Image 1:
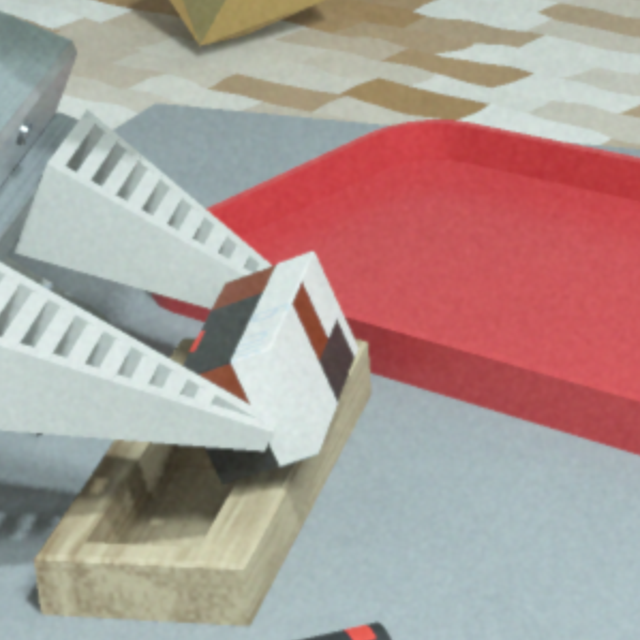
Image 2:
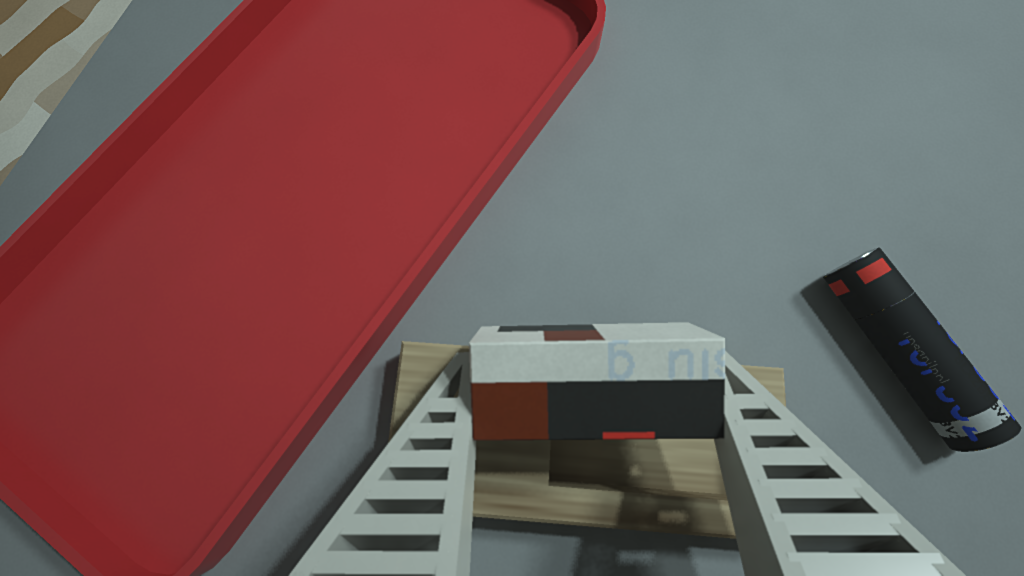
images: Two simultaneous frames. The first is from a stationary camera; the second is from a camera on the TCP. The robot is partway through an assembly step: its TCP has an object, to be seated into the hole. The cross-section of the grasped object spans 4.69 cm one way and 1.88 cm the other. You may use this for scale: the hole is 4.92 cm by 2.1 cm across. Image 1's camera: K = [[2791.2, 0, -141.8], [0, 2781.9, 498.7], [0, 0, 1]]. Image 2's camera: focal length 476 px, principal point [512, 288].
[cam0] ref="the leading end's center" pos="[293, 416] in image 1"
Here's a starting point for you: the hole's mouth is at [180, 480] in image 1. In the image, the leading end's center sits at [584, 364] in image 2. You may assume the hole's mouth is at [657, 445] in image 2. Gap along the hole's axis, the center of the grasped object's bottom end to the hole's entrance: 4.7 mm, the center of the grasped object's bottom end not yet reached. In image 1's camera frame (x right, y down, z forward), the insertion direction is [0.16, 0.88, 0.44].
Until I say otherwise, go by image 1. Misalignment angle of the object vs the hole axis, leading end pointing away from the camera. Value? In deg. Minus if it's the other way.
-6
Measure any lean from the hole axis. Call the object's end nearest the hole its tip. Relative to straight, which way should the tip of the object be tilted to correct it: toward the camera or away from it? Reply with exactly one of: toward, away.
away
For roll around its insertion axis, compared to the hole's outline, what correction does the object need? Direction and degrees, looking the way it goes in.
Clockwise 5°
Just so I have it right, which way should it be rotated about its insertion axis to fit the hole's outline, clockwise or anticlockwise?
Clockwise
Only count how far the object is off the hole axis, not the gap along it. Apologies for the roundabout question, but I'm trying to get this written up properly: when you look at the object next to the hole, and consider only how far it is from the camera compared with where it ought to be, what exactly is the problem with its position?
It's too far from the camera
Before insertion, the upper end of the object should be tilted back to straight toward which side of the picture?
Right
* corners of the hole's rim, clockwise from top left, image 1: [164, 419], [271, 422], [199, 547], [84, 542]
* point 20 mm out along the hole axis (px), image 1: [168, 382]
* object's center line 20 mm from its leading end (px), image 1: [249, 322]
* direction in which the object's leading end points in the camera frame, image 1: [0.44, 0.85, 0.28]
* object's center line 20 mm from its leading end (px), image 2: [595, 388]
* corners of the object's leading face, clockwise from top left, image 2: [481, 326], [687, 322], [687, 403], [484, 405]
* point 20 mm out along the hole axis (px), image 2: [686, 452]
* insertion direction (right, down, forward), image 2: [0.02, 0.26, 0.97]
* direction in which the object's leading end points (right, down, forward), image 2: [0.05, -0.07, 1.00]
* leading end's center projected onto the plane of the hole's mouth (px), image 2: [581, 366]
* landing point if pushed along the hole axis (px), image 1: [295, 439]
